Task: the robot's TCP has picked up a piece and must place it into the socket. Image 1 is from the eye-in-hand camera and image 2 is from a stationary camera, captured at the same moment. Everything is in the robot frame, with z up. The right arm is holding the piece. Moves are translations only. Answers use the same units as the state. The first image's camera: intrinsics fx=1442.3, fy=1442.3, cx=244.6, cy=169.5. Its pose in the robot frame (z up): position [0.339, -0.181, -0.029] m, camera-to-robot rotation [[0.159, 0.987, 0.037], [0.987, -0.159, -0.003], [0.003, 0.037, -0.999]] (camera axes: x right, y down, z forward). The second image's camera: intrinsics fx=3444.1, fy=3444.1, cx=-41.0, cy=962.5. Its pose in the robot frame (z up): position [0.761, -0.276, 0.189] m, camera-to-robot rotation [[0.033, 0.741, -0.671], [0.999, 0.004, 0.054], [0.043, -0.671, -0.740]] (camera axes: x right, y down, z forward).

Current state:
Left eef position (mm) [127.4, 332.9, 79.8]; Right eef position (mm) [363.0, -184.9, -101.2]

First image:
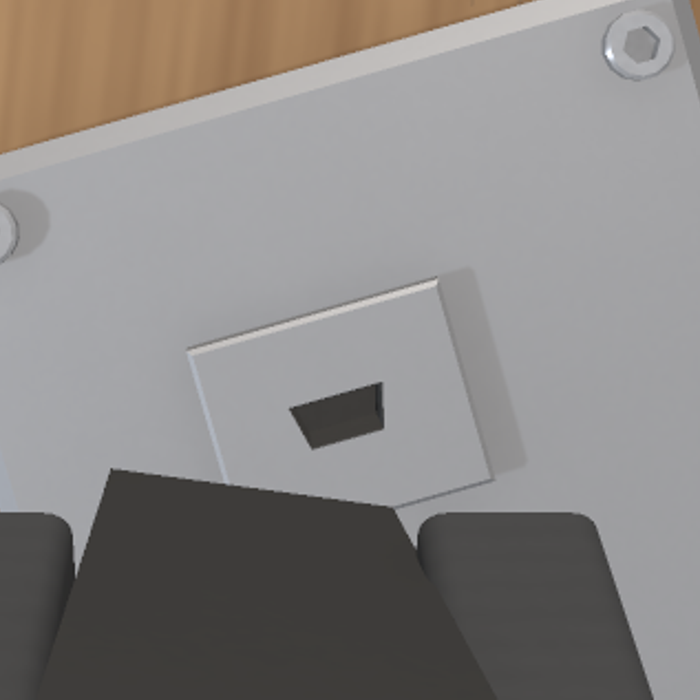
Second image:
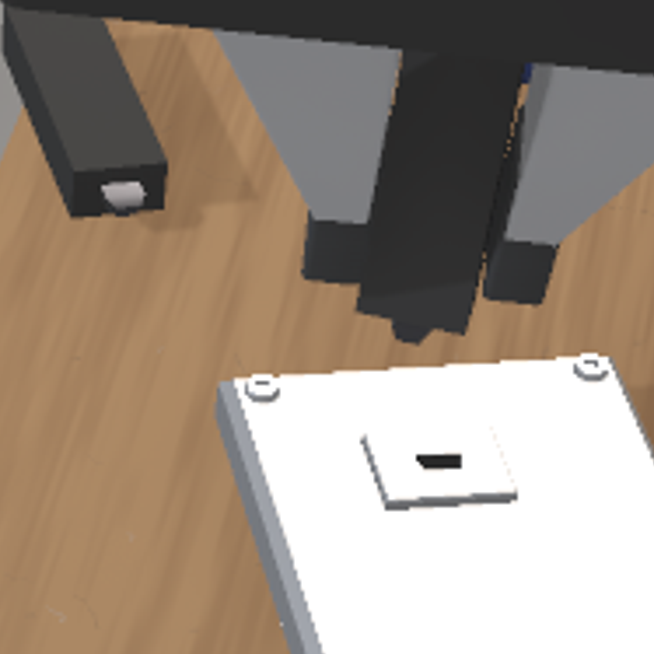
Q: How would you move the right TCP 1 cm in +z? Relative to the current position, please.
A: [0.0, 0.0, 10.0]
